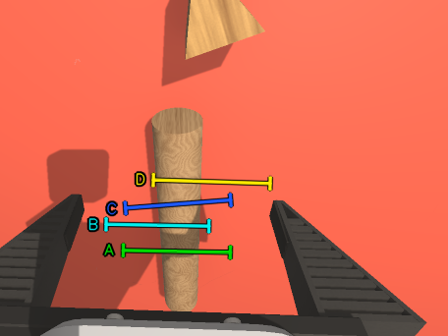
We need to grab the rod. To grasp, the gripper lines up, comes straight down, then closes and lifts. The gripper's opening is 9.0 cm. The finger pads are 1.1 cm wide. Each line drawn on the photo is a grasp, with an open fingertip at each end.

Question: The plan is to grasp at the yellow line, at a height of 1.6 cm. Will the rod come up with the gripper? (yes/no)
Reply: yes
